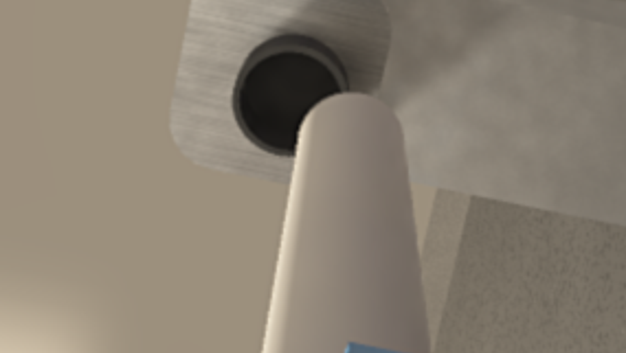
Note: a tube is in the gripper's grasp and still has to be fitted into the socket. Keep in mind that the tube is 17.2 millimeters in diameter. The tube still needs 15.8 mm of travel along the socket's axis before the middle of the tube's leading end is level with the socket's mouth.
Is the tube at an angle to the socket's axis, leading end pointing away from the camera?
No

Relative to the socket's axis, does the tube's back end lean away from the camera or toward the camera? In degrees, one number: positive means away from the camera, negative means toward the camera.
2

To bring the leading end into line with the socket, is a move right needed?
No

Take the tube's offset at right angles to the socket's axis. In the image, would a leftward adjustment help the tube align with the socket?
Yes

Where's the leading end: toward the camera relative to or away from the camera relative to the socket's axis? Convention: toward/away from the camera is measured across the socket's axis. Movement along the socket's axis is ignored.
Away
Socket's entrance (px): (290, 101)
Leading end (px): (351, 143)
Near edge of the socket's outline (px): (293, 51)
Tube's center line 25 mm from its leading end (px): (350, 204)
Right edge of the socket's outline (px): (341, 105)
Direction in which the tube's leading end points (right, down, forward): [-0.01, -0.26, 0.97]
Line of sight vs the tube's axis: 20°
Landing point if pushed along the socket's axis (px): (351, 115)
